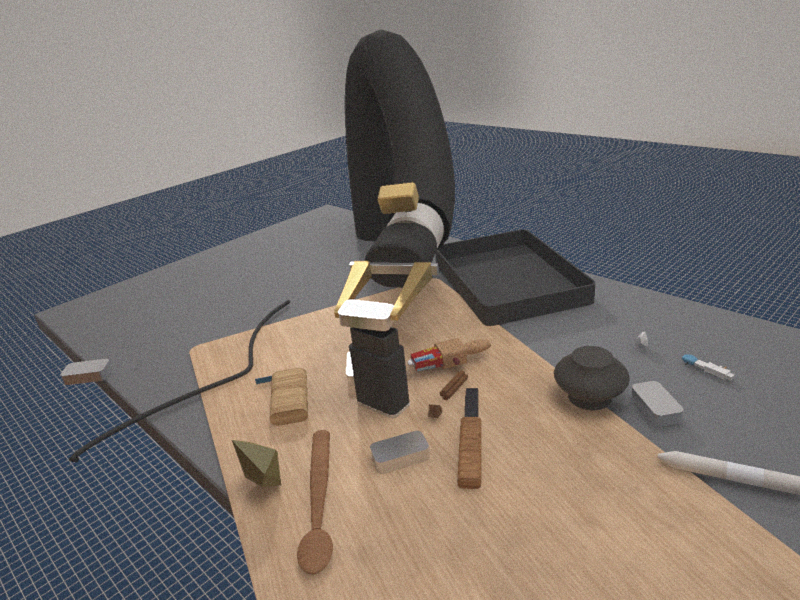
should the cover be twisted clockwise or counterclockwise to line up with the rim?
clockwise
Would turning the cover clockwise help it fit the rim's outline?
Yes.
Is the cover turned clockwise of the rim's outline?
No.
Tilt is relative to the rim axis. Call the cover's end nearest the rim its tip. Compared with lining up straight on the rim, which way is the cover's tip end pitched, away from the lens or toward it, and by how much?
Away from the lens, 2.5°
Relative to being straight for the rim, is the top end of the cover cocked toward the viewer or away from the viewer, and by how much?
Toward the viewer, 2.5°
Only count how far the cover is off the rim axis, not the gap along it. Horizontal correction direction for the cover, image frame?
right
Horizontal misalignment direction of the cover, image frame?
left
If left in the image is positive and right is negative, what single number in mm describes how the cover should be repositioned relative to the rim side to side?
-4.9 mm
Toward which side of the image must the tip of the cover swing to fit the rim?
Right
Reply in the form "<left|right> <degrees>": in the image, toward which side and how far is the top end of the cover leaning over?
right 2.5
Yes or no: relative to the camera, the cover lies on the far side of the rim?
Yes
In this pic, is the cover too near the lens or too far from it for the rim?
Too far
